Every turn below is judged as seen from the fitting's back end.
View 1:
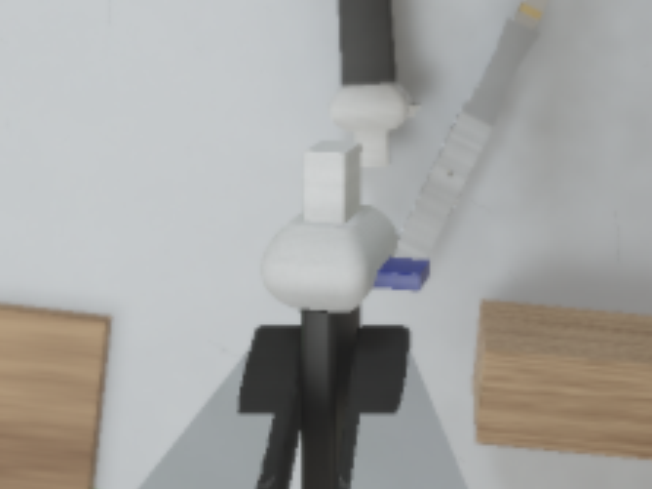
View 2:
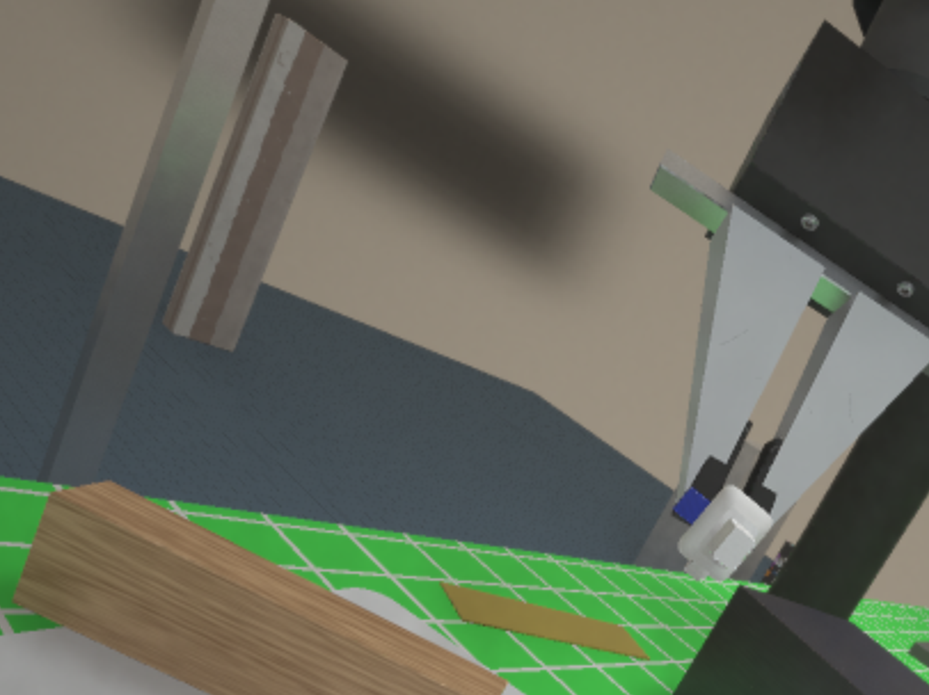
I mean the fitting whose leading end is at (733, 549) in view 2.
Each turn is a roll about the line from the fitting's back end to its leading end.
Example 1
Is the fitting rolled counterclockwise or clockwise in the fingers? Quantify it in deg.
10° counterclockwise
